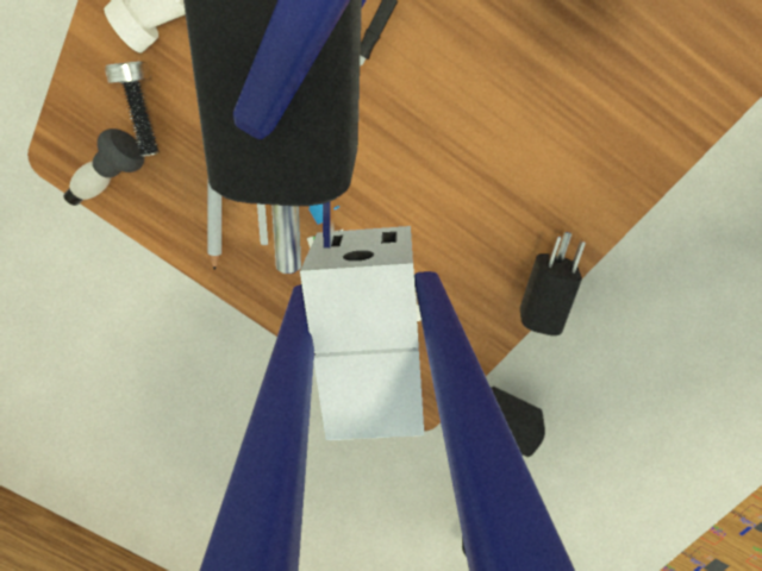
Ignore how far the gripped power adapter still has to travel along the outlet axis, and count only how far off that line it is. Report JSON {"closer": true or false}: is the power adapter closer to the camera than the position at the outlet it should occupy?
{"closer": true}
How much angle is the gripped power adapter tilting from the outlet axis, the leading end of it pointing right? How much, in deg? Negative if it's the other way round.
-6
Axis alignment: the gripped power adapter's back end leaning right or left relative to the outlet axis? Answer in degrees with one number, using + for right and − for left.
6
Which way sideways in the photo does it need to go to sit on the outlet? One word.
right
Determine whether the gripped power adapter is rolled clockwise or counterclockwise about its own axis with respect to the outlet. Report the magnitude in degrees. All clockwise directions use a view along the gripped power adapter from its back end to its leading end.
1 degree clockwise
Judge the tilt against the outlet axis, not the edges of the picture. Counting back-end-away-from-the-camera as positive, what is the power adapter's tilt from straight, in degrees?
-12 degrees
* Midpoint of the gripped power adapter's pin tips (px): (293, 252)
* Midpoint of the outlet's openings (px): (360, 246)
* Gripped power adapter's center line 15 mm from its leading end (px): (290, 183)
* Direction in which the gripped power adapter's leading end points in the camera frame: [-0.05, 0.82, 0.56]
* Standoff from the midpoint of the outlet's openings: 3.7 mm
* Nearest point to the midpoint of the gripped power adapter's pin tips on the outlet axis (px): (358, 230)
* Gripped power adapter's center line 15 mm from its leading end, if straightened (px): (282, 178)
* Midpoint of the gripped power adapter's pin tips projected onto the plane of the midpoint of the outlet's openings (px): (296, 269)
